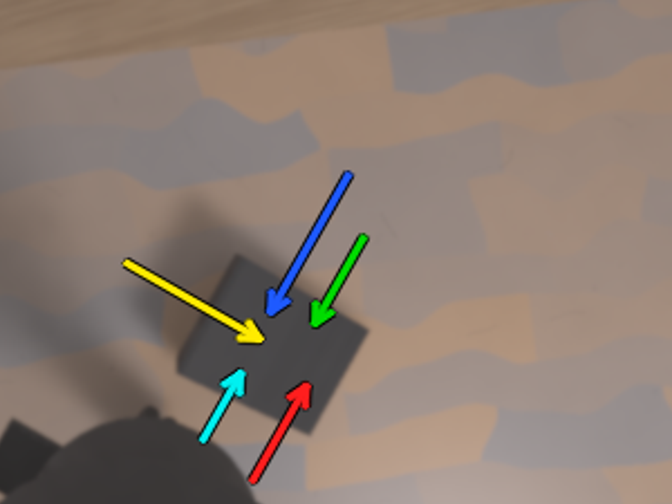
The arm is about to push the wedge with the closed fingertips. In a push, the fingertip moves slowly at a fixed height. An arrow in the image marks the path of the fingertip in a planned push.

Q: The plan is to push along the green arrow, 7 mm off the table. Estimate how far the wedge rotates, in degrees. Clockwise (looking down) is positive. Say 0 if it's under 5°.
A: 19
